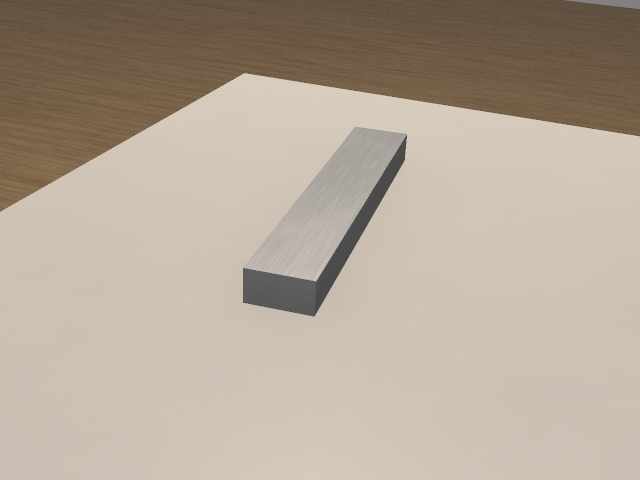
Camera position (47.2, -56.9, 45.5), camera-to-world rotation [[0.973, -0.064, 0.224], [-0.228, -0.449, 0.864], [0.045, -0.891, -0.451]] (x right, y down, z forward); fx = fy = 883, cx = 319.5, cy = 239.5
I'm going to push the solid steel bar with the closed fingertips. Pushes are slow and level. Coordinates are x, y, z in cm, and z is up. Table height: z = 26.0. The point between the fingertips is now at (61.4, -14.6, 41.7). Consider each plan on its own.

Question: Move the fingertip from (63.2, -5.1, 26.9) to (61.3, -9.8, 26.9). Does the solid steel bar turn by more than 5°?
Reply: No.

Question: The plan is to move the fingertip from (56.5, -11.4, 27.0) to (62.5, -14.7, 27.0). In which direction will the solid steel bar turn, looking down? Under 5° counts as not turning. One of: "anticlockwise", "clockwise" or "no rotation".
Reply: clockwise

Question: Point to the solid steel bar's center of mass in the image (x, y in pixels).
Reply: (338, 204)

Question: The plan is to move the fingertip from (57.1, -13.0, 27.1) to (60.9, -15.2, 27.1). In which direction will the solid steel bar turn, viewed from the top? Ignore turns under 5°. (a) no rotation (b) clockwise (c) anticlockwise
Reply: b

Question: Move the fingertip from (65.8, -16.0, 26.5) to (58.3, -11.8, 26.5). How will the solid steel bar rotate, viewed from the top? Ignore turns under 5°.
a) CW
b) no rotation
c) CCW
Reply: c

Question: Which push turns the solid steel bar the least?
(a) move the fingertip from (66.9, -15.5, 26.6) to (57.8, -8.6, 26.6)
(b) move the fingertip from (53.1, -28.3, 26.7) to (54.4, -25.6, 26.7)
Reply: (b)

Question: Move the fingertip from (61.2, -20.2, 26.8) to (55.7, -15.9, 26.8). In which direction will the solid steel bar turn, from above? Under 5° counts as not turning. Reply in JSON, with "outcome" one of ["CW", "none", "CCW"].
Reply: {"outcome": "CW"}

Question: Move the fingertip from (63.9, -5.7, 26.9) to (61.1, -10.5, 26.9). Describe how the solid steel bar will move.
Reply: It slides along with almost no turn.

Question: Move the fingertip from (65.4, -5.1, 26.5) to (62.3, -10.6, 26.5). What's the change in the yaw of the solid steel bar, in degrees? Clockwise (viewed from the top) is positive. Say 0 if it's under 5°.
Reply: 0
